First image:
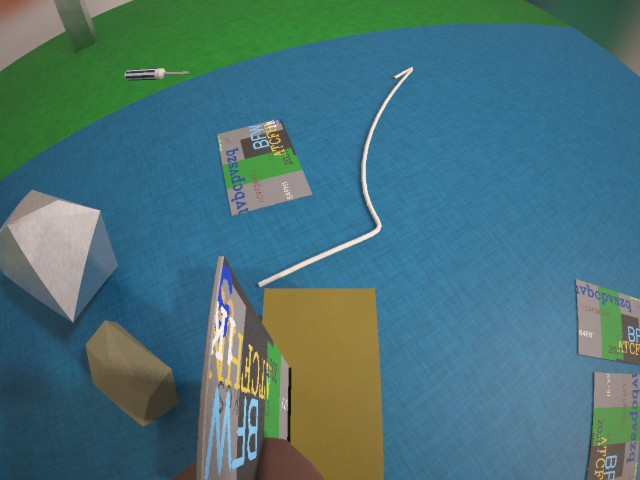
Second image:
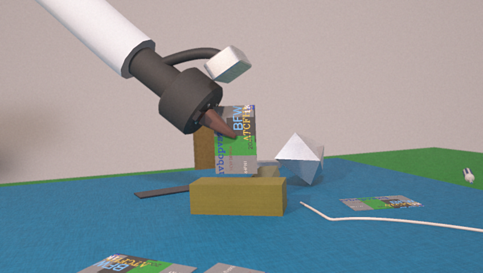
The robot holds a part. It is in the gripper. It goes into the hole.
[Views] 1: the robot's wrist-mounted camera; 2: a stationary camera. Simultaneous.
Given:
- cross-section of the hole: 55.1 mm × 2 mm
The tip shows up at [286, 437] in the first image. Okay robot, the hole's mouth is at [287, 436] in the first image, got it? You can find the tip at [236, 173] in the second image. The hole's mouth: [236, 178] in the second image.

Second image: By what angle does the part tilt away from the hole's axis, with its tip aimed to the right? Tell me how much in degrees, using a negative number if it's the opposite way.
0

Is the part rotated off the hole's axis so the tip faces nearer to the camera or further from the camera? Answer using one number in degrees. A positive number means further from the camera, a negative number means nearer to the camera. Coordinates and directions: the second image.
-1
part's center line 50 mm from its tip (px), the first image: [259, 449]
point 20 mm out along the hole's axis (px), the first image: [281, 439]
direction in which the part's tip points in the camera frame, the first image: [0.01, 0.52, 0.85]
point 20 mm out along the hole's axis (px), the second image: [235, 163]
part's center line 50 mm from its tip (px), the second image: [234, 134]
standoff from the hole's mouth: 0.65 cm
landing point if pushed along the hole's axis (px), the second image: [236, 178]
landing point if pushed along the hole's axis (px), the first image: [287, 436]
